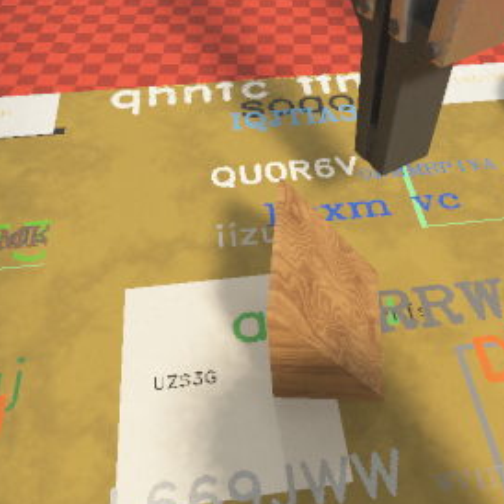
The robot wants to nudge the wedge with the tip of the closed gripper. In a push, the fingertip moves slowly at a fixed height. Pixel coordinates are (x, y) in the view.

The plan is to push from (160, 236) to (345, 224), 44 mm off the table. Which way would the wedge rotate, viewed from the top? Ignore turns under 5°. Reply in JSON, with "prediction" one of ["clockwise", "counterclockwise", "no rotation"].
{"prediction": "clockwise"}
